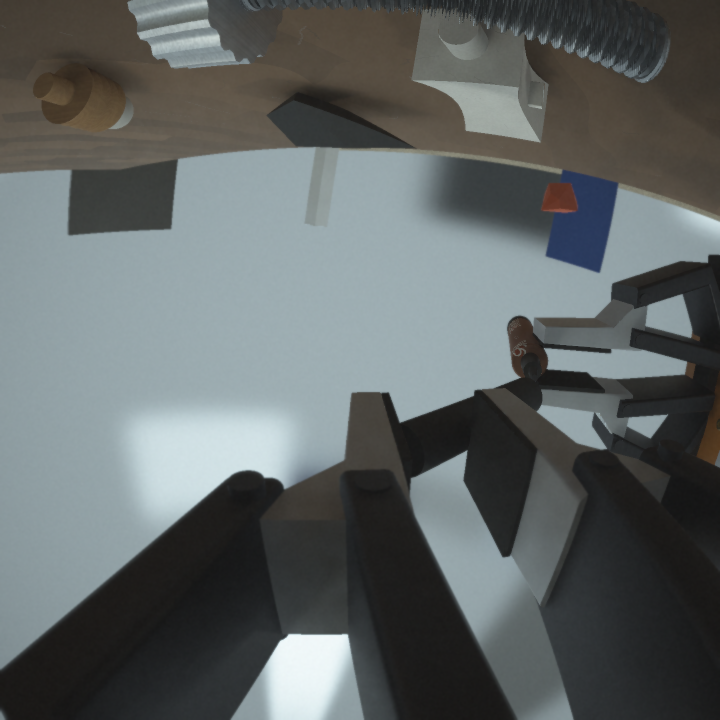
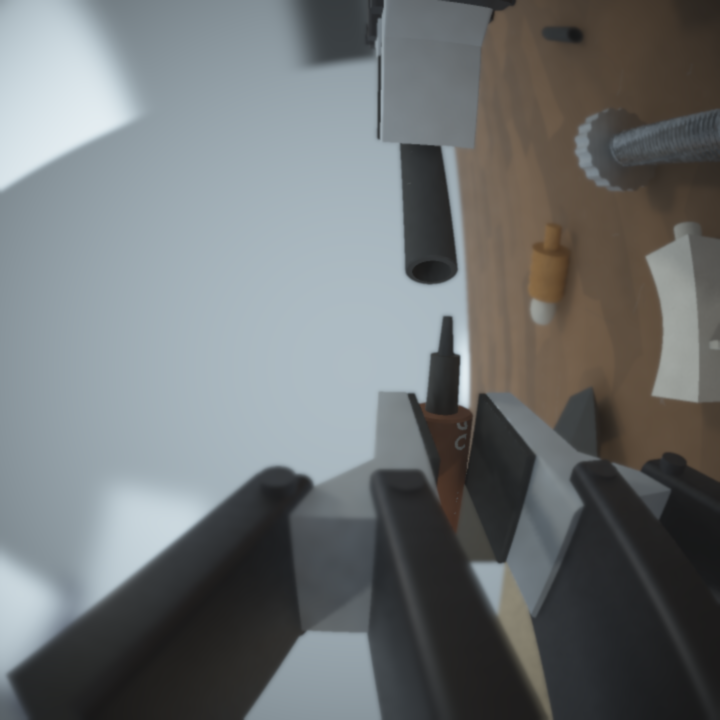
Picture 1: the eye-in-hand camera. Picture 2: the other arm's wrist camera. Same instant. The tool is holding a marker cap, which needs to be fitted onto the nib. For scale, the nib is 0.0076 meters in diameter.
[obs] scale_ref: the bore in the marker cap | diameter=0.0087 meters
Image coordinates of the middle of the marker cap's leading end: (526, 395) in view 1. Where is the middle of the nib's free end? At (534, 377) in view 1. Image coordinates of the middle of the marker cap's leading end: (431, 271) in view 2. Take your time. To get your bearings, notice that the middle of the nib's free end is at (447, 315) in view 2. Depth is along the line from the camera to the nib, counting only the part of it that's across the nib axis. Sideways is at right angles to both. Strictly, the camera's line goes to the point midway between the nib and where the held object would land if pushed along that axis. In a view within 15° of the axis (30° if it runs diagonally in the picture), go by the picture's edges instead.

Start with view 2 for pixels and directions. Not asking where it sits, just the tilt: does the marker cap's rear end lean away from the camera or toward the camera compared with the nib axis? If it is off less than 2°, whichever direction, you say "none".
away
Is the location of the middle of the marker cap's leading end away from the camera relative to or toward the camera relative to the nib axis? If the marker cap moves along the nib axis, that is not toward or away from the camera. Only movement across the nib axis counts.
away
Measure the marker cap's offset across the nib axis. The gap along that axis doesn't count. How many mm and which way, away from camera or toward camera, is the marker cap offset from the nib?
2.3 mm away from the camera.
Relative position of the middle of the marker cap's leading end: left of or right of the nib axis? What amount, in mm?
left, 3.9 mm
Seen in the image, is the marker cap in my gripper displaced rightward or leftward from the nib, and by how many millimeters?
Leftward, 3.9 mm
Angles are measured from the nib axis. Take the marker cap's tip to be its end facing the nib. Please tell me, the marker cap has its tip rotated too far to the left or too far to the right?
Too far to the right.
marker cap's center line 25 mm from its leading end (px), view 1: (483, 416)
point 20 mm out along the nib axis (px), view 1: (540, 398)
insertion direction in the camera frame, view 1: [0.35, -0.26, 0.90]
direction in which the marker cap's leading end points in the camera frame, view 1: [0.78, -0.15, 0.61]
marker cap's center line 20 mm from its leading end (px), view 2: (426, 205)
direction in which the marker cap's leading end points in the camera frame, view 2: [-0.04, 0.94, -0.33]
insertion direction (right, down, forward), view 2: [-0.02, 0.98, 0.20]
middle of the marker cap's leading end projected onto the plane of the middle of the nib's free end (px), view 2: (430, 314)
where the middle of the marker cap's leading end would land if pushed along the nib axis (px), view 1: (524, 386)
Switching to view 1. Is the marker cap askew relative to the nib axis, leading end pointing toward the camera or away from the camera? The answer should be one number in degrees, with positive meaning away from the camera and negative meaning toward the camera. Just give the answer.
13
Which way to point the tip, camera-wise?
Toward the camera.
